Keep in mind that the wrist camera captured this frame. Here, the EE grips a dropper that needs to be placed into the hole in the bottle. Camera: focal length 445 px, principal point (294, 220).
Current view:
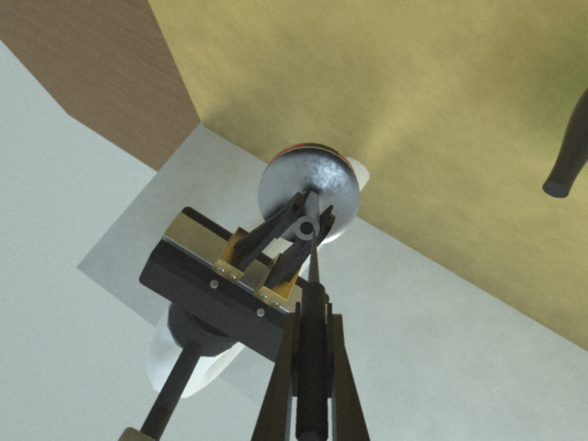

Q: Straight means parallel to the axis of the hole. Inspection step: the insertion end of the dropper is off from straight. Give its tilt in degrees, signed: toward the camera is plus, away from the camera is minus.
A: 11°
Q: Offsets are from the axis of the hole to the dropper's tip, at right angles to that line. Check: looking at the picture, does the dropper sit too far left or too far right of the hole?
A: Too far right
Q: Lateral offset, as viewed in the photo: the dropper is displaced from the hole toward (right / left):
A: Right
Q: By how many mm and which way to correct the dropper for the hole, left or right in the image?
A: 3.6 mm left
